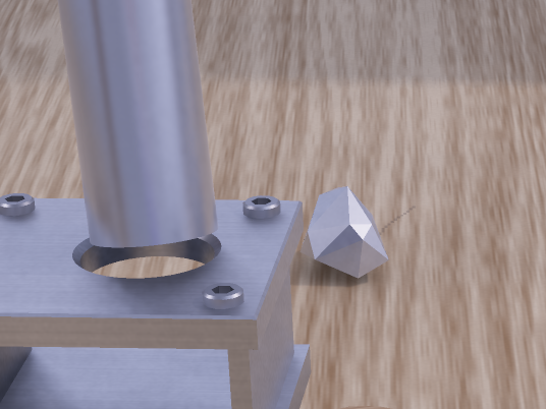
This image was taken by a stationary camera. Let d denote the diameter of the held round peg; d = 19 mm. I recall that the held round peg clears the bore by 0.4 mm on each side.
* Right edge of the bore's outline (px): (214, 245)
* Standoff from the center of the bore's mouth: 2.1 mm

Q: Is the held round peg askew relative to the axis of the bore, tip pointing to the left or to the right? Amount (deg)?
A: Right, 2°

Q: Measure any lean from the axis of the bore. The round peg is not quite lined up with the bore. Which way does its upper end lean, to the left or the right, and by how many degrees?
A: To the left, 2°
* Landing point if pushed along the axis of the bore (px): (155, 247)
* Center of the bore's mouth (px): (147, 250)

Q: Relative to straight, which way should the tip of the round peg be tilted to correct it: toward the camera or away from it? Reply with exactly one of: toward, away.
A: away

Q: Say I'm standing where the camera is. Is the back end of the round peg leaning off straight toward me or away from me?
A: Away
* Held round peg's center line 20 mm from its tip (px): (137, 100)
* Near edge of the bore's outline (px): (149, 274)

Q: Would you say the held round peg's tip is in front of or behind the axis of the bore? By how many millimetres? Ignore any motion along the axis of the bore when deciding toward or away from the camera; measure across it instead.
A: Behind, 0.7 mm

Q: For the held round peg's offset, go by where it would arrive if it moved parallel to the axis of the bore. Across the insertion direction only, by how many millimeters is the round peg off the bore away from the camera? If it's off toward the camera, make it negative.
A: +0.7 mm
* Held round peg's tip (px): (154, 234)
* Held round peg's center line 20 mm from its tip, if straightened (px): (143, 105)

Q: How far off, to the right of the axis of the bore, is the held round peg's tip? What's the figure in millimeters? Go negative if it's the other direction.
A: +1.2

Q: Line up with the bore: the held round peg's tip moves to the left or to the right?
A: Left
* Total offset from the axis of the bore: 1.4 mm
